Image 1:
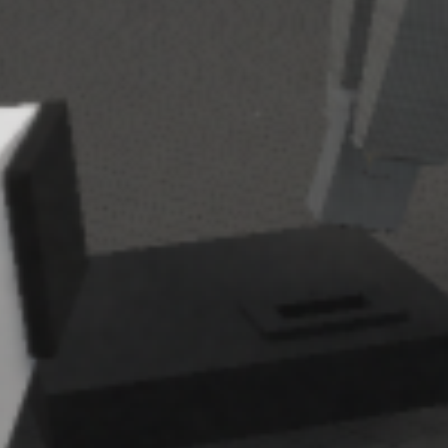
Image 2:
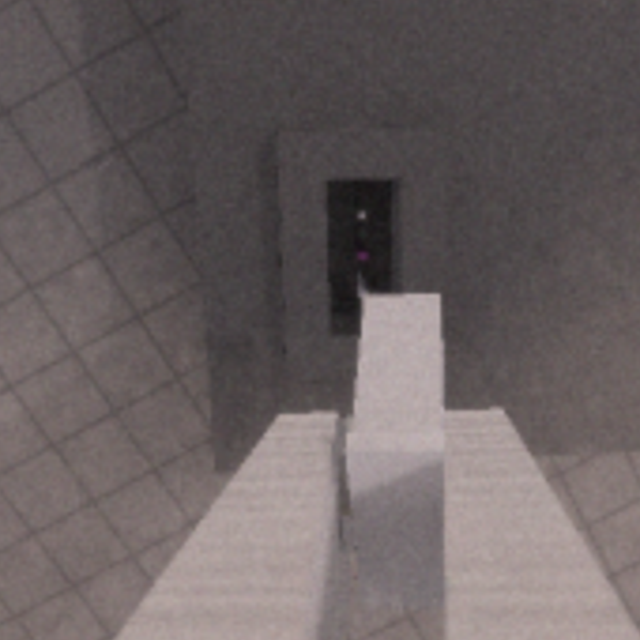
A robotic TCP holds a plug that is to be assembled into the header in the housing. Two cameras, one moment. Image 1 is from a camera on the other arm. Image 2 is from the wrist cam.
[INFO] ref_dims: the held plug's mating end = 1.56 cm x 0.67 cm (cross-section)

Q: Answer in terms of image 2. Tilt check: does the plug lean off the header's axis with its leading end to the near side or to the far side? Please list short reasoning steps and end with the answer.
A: Leading end at (406, 363)
20 mm back along its center line: (400, 513)
If it were straight, that would be at (437, 450)
The difference has a component of 53.5 px to the far side
At about 11.55 px/mm, that's 53.5 / 11.55 = 4.6 mm
Its back end leans asin(4.6 / 20) = 13° that way, so its leading end points to the near side
Answer: Near side

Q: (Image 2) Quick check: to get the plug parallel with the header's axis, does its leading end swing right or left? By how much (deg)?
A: 13° left

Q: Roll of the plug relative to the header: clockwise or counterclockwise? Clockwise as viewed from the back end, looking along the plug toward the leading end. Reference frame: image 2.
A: Counterclockwise

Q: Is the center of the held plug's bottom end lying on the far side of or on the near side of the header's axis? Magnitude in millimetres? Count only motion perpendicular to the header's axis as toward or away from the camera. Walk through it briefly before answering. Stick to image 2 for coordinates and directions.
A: Image 2: leading end at (406, 363), header at (364, 259)
Image 1: leading end at (352, 221), header at (324, 306)
Let g be the gap along the axis, d the offset away from image 2's camera, and s the offset to the right in image 2
s ≈ 0.4 mm
In image 2 it looks 10.4 mm out along the axis: 0.25 g + 0.97 d - 0.01 s = 10.4
In image 1 it looks 14.6 mm out along the axis: 0.95 g + 0.18 d + 0.26 s = 14.6
Solving: g = 13.9 mm, d = 7.1 mm
Answer: 7.1 mm to the far side
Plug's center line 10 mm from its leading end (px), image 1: (368, 168)
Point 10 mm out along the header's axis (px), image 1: (321, 251)
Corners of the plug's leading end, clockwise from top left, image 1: (305, 207), (384, 219), (398, 234), (318, 222)
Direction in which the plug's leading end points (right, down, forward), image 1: [-0.27, 0.92, 0.28]
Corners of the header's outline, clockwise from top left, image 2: (325, 179), (400, 177), (400, 334), (329, 336)
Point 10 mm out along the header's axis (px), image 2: (373, 284)
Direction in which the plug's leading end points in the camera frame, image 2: [0.04, -0.63, 0.78]
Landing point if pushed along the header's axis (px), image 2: (390, 320)
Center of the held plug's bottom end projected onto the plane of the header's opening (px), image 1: (355, 297)
